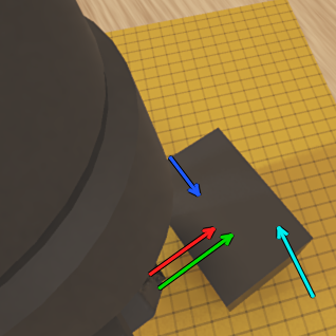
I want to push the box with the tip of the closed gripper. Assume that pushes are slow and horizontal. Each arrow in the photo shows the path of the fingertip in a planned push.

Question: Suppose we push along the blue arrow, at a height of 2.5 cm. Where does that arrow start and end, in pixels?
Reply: From (170, 157) to (198, 194)

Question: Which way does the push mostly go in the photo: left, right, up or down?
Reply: down

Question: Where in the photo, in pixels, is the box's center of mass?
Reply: (224, 226)

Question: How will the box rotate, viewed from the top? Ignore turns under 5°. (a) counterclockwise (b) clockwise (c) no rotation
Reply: c
